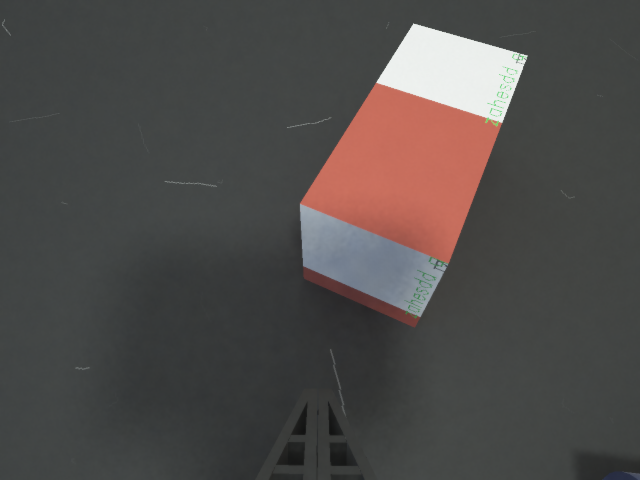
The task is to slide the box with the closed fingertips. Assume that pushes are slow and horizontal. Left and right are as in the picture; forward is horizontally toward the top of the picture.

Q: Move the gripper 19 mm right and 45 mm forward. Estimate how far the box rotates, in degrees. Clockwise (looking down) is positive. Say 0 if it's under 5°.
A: 0

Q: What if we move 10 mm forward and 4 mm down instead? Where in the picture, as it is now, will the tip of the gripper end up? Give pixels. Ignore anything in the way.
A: [317, 374]
